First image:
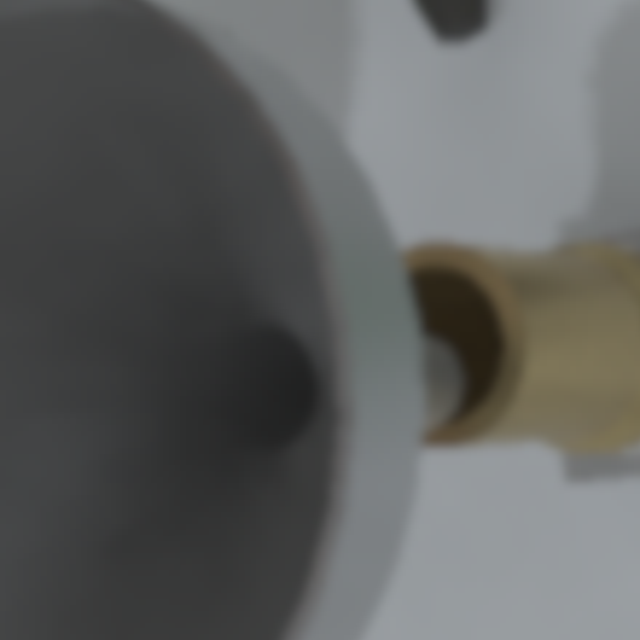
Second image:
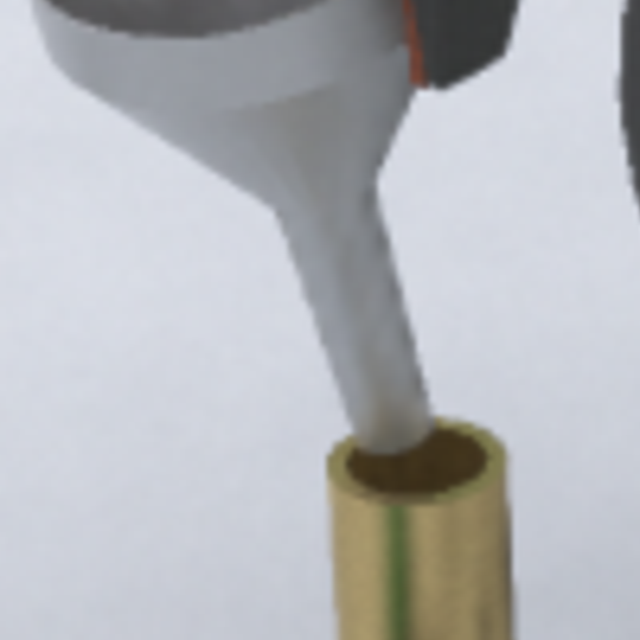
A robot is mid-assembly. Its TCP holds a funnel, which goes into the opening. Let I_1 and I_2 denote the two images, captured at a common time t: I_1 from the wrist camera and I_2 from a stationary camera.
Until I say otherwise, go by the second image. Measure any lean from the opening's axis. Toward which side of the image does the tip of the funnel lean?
Right

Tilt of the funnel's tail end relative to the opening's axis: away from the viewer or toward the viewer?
toward

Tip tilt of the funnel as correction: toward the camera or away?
As correction, the tip should be tilted 10° toward the camera.

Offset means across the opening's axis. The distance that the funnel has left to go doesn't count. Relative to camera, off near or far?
Far

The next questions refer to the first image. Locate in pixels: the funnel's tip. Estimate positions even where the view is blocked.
x=416, y=382

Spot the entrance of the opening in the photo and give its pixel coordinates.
x=434, y=345

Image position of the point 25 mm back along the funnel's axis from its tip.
x=319, y=385

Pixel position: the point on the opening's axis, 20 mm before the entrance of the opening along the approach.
x=317, y=342

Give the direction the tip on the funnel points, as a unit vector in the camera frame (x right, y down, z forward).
[0.50, 0.04, 0.86]

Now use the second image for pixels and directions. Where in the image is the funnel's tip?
x=394, y=427

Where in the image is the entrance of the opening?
x=417, y=460

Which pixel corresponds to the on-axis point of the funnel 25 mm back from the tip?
x=347, y=269

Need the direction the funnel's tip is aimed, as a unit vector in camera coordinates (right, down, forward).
[0.20, 0.81, 0.55]

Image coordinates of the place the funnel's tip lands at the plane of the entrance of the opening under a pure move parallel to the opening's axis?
x=395, y=449

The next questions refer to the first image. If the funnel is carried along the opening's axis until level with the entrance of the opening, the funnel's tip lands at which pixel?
x=433, y=382

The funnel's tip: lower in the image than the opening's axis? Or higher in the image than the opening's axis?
lower

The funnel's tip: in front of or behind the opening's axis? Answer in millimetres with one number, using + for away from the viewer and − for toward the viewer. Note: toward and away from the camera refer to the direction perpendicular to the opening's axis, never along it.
0.2

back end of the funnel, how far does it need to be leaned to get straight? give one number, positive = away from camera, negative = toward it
+14°
